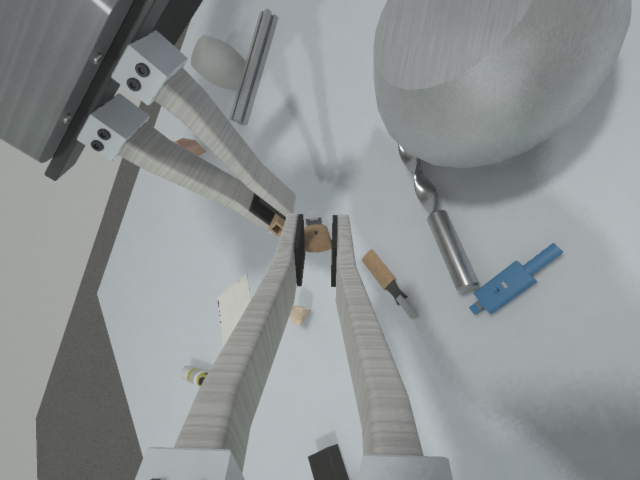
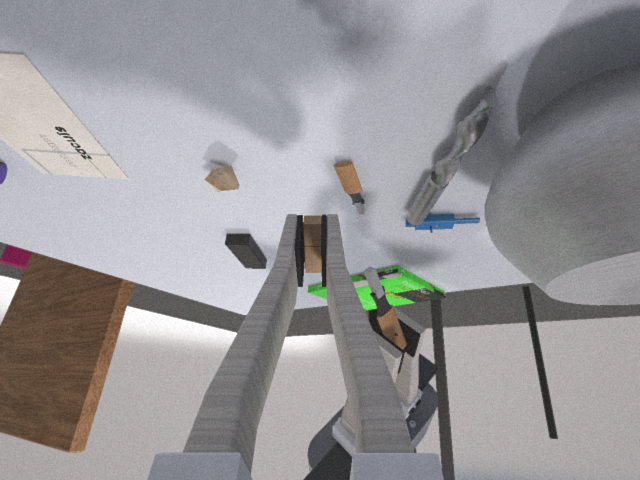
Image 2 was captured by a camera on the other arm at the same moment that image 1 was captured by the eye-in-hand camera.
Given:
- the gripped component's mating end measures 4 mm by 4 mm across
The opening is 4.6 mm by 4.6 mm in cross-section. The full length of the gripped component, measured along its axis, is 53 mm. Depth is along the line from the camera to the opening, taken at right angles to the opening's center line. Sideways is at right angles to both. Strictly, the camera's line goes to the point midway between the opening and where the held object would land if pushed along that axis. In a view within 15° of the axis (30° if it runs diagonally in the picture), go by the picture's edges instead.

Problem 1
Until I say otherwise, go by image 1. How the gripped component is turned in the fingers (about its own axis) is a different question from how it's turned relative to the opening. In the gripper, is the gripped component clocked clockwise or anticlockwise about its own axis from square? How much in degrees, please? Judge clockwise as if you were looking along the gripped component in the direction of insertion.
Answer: Can't tell exactly from this view: probably between 0.0° and 33.0° anticlockwise. I'd look again from closer, or from another side.
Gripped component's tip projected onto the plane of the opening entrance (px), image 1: [314, 210]
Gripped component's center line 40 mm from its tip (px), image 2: [392, 331]
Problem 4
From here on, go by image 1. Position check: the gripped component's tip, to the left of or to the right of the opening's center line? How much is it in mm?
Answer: Right, 15.1 mm
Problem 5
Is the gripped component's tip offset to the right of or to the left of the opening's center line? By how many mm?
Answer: Right, 15.1 mm
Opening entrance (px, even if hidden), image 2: [314, 267]
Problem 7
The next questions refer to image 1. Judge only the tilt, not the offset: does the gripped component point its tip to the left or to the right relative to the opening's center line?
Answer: Left
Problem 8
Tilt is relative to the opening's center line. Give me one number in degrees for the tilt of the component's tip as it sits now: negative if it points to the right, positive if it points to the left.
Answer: +4.7°
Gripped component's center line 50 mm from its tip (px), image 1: [318, 245]
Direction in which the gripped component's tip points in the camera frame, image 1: [-0.08, -0.32, 0.94]
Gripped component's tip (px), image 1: [312, 215]
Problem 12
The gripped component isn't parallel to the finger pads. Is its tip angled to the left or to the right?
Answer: Left
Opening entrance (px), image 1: [277, 229]
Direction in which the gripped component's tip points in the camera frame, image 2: [-0.35, -0.82, -0.44]
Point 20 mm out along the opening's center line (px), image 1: [267, 250]
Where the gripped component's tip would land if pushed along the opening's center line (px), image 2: [369, 261]
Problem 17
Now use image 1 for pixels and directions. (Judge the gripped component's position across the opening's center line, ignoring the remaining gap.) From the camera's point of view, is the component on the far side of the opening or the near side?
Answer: The near side
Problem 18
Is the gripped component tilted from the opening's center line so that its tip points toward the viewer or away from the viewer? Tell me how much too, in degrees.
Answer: Away, 20.2°
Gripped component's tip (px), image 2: [369, 269]
